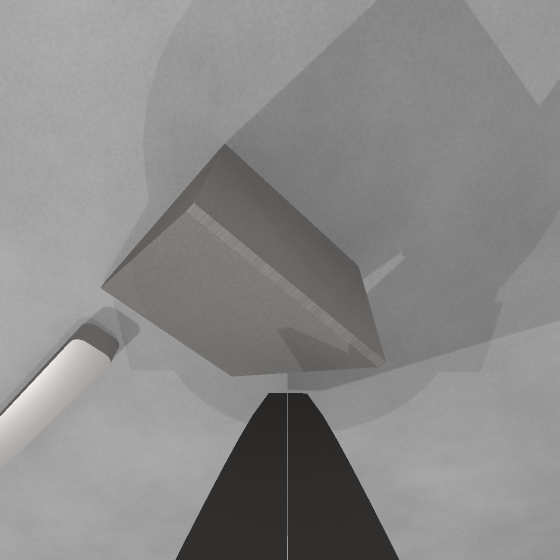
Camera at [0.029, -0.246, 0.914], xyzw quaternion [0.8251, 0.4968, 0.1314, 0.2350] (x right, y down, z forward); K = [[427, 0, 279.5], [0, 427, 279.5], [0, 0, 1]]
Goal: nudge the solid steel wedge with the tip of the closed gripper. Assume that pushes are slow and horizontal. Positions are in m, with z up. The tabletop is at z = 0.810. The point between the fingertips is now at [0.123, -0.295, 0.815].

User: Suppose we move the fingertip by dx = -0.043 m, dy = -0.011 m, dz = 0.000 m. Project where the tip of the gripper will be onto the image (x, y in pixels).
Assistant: [184, 320]

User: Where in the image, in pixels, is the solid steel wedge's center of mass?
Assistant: [242, 282]

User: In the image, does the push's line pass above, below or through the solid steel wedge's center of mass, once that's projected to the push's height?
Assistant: Below it

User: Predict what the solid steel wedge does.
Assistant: It slides, and turns clockwise by about 40° (seen from above).

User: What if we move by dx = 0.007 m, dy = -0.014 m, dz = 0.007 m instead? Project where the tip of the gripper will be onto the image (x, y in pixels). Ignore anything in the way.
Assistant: [258, 444]

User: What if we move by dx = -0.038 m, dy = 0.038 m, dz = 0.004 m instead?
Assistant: [351, 271]

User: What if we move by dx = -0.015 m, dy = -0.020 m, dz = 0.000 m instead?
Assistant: [211, 390]

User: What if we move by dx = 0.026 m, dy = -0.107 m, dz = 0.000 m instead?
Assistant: [90, 522]
